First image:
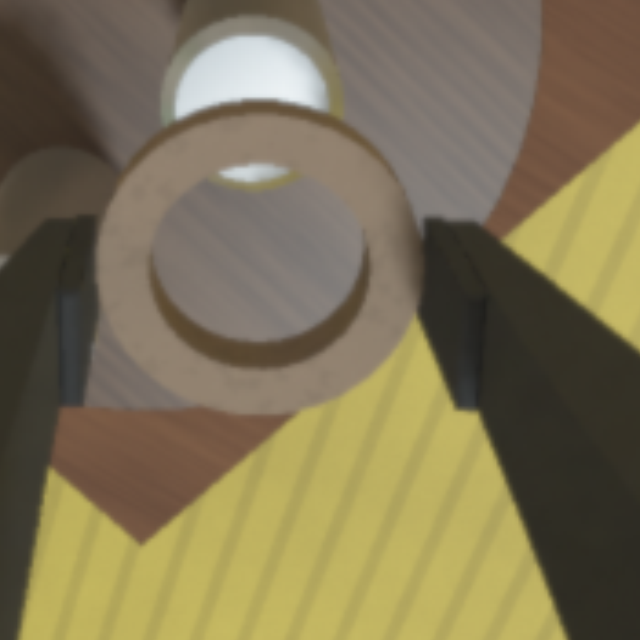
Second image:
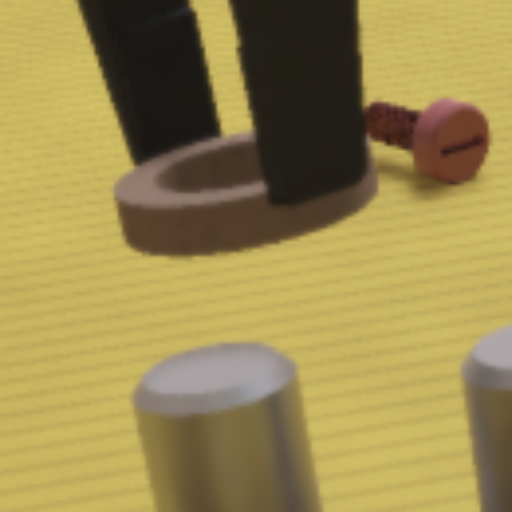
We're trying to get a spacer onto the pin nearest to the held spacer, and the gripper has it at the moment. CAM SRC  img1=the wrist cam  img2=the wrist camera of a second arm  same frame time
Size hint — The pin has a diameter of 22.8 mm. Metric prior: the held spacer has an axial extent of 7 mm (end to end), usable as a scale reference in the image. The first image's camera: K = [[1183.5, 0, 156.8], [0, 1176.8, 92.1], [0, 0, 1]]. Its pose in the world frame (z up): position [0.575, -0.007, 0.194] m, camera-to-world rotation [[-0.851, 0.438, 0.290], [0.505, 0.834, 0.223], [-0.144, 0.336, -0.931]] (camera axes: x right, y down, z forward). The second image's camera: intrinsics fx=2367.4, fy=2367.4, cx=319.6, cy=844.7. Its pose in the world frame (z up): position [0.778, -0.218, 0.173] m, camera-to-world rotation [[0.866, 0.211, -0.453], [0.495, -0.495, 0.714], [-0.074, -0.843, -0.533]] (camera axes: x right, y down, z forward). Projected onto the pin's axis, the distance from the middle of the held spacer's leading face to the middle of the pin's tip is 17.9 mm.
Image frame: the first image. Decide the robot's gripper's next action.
Move the spacer 0.6 mm to the left and 10.5 mm nearer to the camera. Then slide it straight on.
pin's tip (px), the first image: [252, 109]
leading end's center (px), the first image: [257, 245]
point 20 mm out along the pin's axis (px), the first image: [251, 163]
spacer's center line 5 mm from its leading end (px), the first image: [258, 263]
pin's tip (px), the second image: [210, 367]
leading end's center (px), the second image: [251, 213]
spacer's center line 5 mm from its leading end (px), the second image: [243, 176]
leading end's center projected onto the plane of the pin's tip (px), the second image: [275, 342]
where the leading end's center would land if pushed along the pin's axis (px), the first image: [256, 189]
